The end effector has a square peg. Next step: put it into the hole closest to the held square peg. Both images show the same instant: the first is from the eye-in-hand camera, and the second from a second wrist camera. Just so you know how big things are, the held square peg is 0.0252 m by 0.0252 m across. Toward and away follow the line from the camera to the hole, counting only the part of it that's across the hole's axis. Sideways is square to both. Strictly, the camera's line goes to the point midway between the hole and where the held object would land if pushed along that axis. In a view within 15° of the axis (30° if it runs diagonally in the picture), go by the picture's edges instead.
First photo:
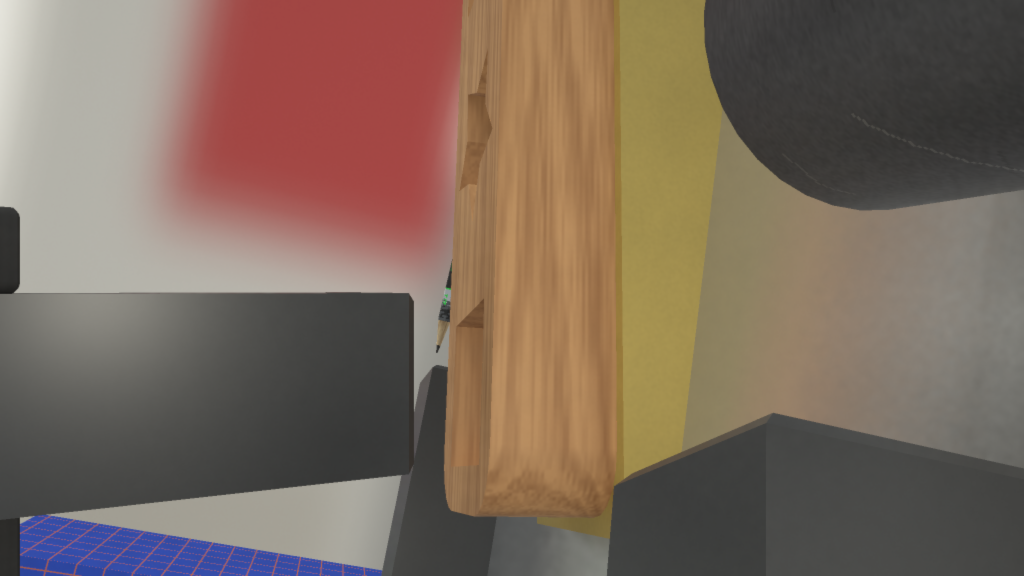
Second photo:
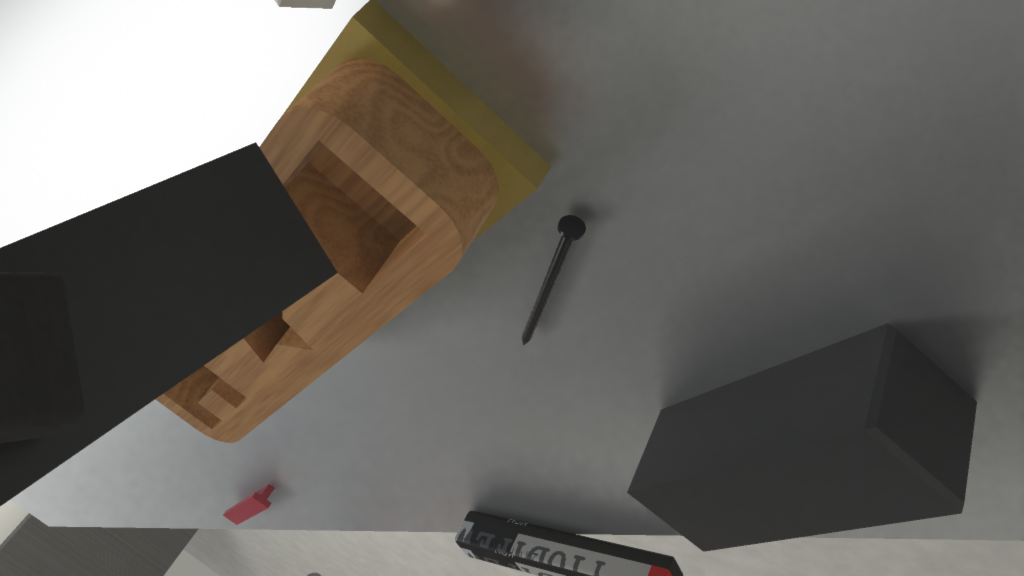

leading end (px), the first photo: [387, 374]
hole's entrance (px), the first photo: [466, 388]
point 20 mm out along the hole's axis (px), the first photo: [346, 382]
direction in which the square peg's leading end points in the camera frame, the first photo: [0.89, 0.00, 0.46]
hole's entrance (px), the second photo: [342, 222]
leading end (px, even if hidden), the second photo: [258, 232]
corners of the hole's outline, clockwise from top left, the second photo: [318, 139], [428, 235], [362, 293], [262, 210]
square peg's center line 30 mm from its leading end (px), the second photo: [122, 307]
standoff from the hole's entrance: 14.2 mm
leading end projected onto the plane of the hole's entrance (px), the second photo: [299, 188]
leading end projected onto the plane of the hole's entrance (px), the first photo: [478, 379]

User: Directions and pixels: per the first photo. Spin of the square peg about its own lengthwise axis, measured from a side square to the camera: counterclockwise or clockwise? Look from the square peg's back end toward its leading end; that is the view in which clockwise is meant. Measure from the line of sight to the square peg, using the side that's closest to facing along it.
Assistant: clockwise

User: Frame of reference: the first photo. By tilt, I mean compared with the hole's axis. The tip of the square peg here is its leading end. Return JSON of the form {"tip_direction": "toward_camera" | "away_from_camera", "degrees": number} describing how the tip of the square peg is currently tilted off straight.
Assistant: {"tip_direction": "away_from_camera", "degrees": 13.8}

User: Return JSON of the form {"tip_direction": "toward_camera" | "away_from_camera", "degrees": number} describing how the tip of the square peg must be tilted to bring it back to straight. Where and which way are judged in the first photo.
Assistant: {"tip_direction": "toward_camera", "degrees": 13.8}

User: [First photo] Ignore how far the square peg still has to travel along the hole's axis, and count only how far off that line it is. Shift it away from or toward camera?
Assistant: Away

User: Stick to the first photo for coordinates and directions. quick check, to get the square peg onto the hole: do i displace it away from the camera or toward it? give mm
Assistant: away from the camera, 10.0 mm

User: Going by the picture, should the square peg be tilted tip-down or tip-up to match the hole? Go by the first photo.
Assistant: tip-down

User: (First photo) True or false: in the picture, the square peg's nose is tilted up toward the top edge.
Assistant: True

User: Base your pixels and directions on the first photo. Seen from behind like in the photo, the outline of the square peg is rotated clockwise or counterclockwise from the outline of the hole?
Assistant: clockwise

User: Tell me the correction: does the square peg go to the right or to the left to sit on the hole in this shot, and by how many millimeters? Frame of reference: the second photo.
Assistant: To the right, 10.1 millimeters
